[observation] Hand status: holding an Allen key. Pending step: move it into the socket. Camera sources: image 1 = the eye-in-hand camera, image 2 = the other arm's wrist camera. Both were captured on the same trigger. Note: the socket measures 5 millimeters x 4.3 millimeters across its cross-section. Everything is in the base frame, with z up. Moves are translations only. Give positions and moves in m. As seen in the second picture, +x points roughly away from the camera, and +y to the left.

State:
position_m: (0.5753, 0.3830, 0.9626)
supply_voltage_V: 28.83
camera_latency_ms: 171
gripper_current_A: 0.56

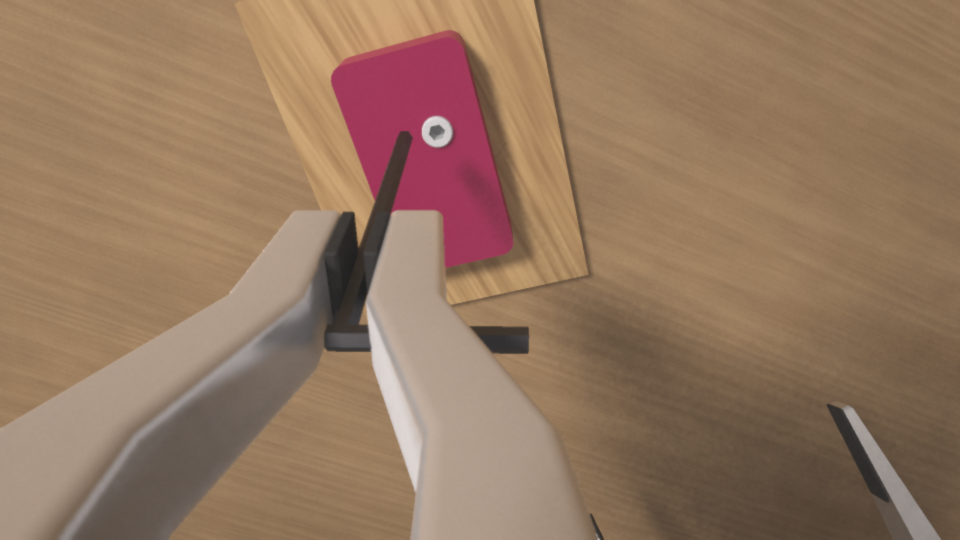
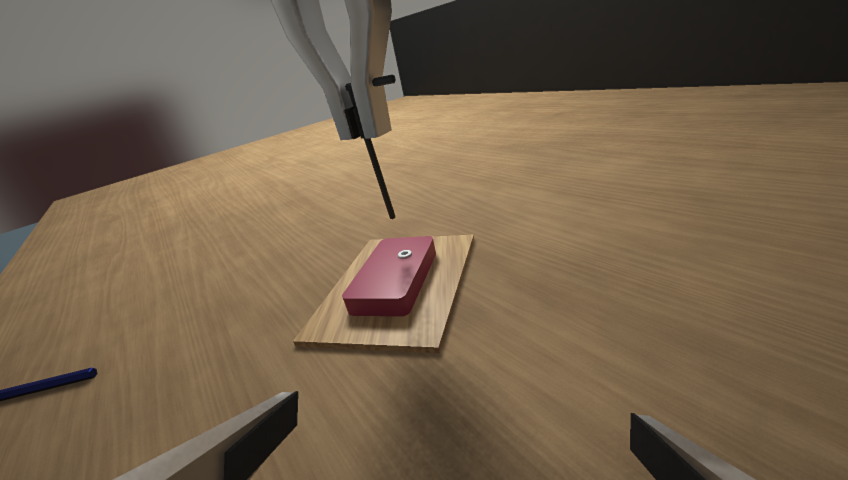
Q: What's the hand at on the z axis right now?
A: 0.9626
